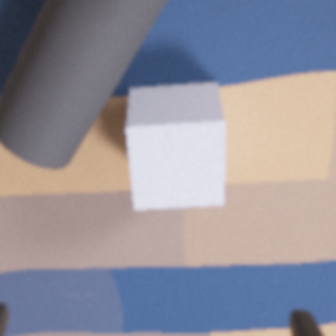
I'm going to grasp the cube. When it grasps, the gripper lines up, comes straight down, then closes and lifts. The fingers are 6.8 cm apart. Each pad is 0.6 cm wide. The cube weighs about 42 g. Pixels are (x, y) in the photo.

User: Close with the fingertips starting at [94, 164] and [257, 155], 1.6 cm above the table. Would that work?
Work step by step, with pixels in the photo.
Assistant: Way in: clear.
The fingers overlap it by 2.1 cm from their tips.
Width at the pads: 3.5 cm
Once gripped, the pads press on it head-on.
Weight: about 42 g
Center of mass: [176, 145], 0.8 cm horizontally from the middle of where it's gripped
The pads can hold that.
Answer: Yes.
